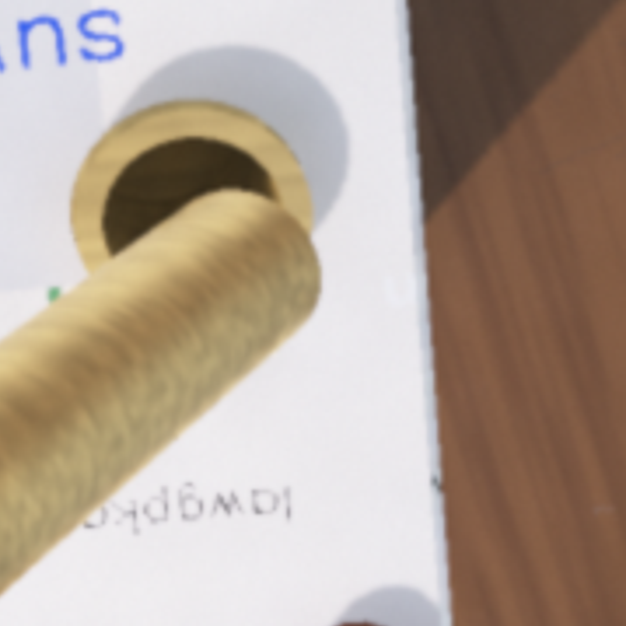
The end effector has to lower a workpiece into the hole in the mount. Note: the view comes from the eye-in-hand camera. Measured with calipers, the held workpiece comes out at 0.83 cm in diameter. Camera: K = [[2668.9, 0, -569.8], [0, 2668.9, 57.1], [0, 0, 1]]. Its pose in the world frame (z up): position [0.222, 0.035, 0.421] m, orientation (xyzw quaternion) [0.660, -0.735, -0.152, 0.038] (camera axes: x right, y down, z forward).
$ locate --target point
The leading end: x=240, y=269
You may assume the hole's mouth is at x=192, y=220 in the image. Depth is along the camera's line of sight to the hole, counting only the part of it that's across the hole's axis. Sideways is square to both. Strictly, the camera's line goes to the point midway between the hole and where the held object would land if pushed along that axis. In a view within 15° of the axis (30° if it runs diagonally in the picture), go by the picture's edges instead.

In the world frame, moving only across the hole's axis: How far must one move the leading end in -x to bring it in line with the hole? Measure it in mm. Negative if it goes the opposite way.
2
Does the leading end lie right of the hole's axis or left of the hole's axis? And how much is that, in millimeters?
1 mm right
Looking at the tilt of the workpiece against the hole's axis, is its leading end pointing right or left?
Right
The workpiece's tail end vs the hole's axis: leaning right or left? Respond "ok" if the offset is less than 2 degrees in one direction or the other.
Left
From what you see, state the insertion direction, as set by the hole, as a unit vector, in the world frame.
[0.00, 0.00, -1.00]
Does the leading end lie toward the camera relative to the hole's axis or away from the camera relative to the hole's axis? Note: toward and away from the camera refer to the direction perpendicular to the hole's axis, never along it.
Toward
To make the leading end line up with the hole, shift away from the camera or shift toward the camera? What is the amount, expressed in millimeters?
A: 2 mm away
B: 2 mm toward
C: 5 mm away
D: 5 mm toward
A
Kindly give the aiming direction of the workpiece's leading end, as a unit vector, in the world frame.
[-0.06, -0.47, -0.88]
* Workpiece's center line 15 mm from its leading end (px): x=125, y=361
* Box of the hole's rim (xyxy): [102, 136, 283, 303]
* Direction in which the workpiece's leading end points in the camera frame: [0.59, -0.22, 0.77]
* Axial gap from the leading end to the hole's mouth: 14 mm
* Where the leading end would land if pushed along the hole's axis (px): x=205, y=184
